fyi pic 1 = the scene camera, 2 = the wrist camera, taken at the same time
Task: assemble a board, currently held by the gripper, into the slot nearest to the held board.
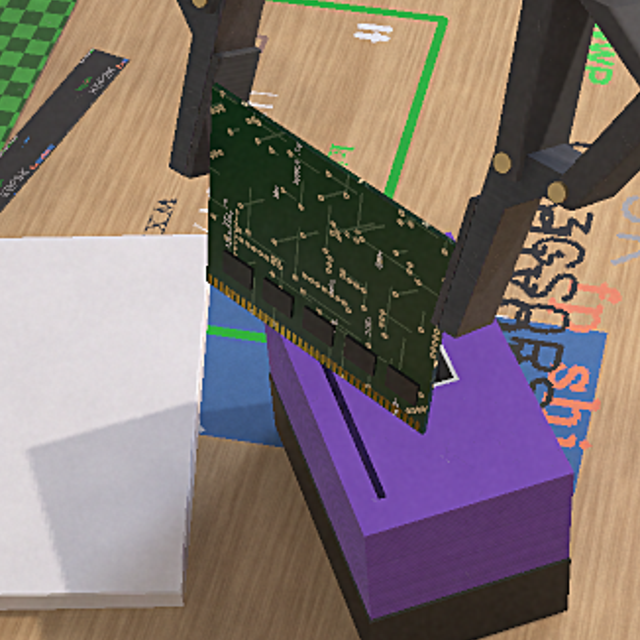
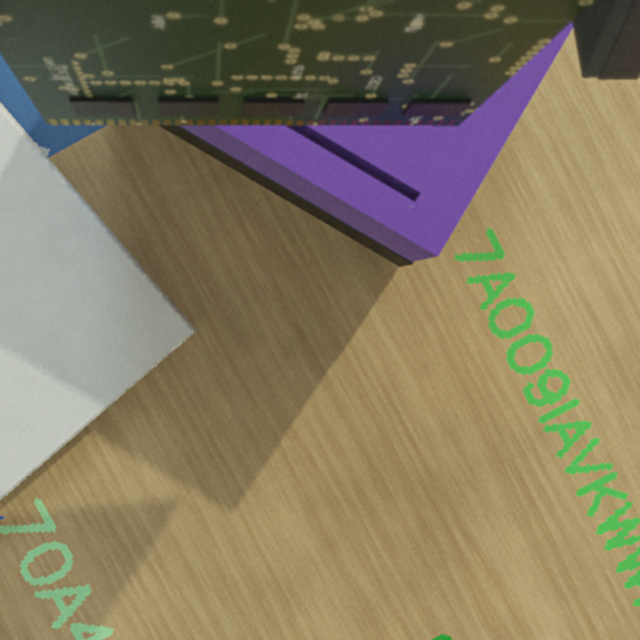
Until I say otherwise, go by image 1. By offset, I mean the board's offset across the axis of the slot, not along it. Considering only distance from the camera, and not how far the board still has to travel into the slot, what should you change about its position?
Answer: Move it farther from the camera
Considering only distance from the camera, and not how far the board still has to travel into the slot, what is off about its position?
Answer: It is too close to the camera
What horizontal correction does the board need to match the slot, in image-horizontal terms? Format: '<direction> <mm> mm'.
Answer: right 5 mm
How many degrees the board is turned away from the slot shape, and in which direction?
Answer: 31° counterclockwise
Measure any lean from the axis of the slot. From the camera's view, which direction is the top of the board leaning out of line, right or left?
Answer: Right
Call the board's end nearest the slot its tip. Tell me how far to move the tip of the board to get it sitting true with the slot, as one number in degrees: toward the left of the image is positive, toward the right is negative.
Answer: -7°
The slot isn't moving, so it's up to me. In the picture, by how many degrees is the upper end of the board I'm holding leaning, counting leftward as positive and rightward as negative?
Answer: -7°
